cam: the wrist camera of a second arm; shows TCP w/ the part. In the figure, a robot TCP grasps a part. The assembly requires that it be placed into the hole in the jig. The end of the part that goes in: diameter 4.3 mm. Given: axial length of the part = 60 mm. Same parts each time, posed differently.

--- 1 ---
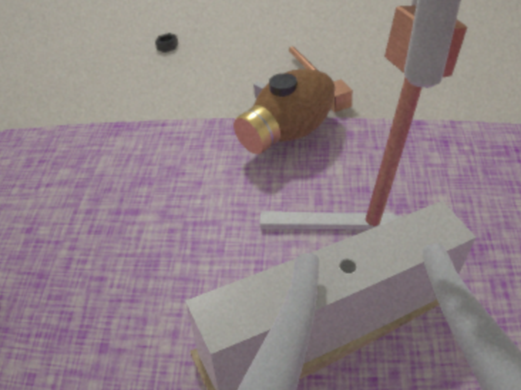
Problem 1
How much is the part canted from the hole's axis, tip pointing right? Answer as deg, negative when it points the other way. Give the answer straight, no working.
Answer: -3

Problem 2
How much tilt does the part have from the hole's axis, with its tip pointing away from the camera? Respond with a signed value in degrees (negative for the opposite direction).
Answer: -1
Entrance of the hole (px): [348, 265]
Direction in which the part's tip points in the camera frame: [-0.14, 0.67, 0.73]

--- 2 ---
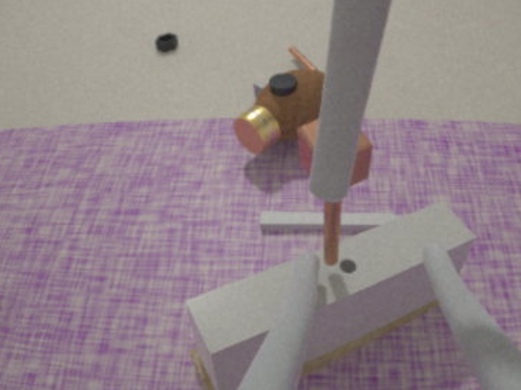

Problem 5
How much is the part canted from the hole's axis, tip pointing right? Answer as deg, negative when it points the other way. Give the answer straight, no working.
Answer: +2

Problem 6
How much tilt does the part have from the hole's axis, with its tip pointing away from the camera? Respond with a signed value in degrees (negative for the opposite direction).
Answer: +16

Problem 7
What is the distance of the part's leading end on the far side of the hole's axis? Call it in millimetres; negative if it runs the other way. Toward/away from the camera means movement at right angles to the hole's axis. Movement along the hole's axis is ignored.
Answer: -2.0
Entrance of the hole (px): [348, 265]
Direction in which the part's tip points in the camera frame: [0.00, 0.45, 0.89]

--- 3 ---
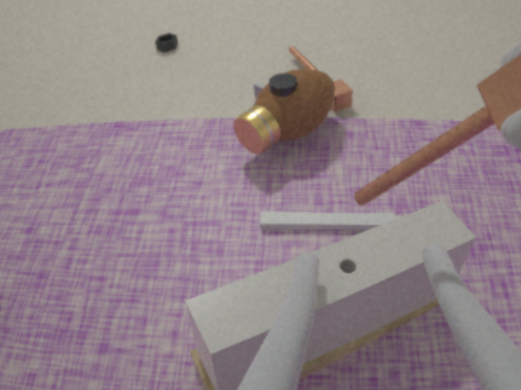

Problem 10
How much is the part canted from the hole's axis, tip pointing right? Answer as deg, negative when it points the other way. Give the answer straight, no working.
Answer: -32

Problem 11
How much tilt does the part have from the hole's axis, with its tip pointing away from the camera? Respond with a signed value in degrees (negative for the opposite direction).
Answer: +10

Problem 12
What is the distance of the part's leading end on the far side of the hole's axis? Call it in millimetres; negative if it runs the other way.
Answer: +2.1
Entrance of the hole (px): [348, 265]
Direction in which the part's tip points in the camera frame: [-0.56, 0.36, 0.75]

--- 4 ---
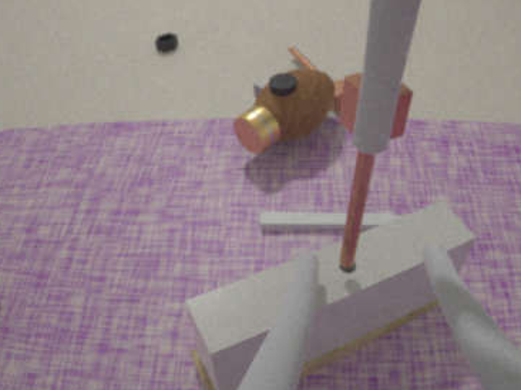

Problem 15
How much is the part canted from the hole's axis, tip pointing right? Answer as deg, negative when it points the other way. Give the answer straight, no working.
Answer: 0

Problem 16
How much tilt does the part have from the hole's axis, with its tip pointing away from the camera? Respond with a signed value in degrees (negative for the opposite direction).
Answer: -1

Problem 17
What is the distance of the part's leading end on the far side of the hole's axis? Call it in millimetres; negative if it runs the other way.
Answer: -2.8
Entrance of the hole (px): [348, 265]
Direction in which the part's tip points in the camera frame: [-0.08, 0.68, 0.73]

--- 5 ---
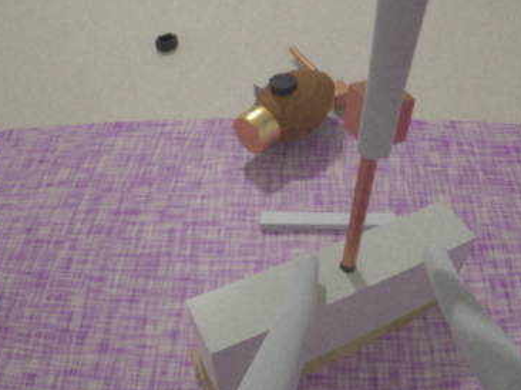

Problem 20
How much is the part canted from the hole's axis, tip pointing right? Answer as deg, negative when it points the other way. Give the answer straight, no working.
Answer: 0

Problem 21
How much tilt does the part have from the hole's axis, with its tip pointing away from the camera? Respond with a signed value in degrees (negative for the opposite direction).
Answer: 0

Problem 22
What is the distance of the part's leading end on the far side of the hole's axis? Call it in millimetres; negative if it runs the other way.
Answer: 0.0
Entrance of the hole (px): [348, 265]
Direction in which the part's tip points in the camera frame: [-0.08, 0.67, 0.74]

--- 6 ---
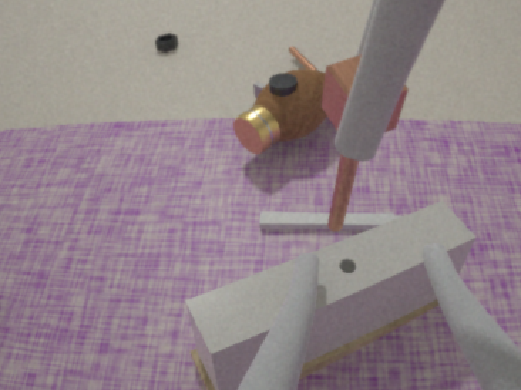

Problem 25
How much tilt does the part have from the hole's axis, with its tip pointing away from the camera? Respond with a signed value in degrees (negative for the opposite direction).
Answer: +17

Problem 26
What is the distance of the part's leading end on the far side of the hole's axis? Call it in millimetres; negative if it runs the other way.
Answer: -1.2
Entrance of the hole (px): [348, 265]
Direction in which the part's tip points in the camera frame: [-0.07, 0.43, 0.90]

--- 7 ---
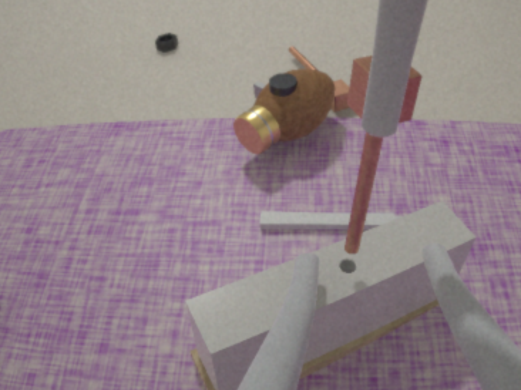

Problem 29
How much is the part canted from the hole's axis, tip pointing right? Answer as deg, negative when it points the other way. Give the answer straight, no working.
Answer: 0

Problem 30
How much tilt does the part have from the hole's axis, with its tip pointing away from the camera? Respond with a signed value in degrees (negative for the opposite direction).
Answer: 0

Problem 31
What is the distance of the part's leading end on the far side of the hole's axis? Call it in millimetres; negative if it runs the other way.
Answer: -0.2
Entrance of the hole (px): [348, 265]
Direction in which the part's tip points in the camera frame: [-0.09, 0.67, 0.74]

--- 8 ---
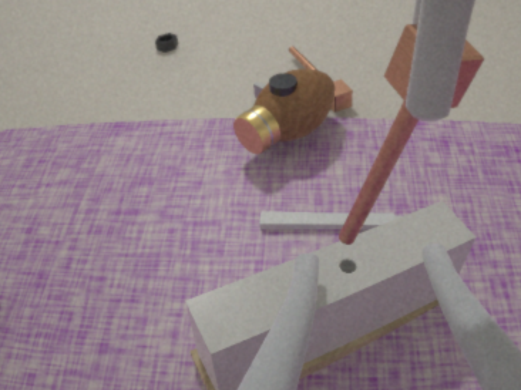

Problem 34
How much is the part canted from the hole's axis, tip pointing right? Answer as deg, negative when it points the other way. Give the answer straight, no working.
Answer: -11

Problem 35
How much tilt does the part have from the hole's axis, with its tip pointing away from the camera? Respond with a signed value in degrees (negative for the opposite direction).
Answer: +3

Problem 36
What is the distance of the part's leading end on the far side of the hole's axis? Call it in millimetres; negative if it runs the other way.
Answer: -10.9
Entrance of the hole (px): [348, 265]
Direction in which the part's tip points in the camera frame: [-0.25, 0.58, 0.77]
